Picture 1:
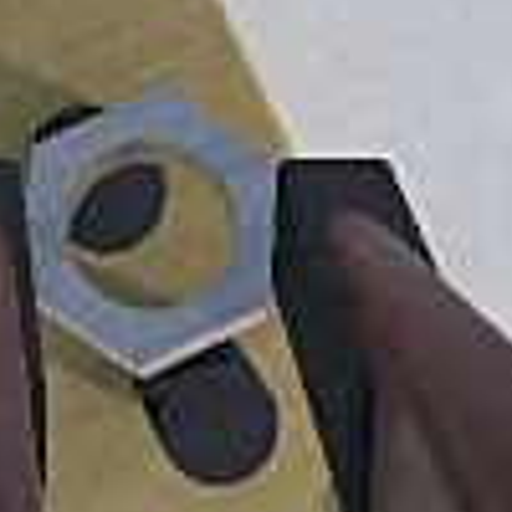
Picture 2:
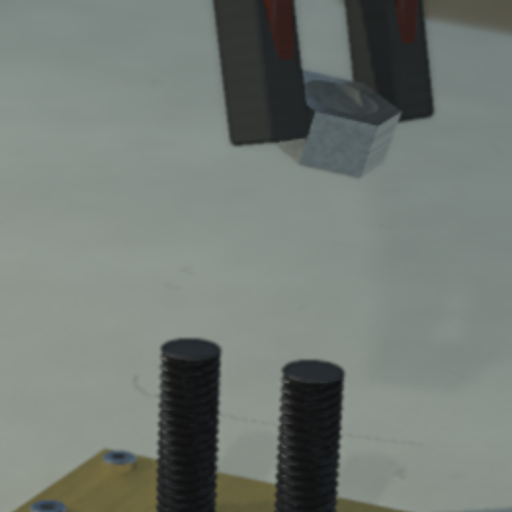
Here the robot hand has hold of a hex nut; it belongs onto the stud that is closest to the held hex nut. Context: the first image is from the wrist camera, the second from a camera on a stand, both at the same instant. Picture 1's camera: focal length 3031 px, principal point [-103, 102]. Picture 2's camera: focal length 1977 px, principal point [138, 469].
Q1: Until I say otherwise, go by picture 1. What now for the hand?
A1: Tilt the hex nut's tail end 4.9° right and 15.5° down in the image, pivoting on its leading end. Then slide it straight on.
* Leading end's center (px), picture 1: [150, 243]
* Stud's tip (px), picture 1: [107, 193]
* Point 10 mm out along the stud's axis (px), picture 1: [118, 211]
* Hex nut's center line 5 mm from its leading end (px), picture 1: [149, 229]
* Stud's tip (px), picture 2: [313, 369]
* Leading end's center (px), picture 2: [323, 150]
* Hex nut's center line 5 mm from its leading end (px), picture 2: [335, 111]
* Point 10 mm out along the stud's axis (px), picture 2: [317, 290]
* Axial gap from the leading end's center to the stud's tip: 27.2 mm
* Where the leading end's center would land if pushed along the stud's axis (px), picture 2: [310, 370]
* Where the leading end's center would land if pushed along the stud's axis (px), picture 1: [114, 192]
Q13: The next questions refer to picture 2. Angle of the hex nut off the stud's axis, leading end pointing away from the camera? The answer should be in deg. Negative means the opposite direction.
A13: 8.3
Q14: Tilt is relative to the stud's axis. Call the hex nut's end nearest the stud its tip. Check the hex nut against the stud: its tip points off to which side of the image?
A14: Left
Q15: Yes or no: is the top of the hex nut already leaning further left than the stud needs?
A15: no
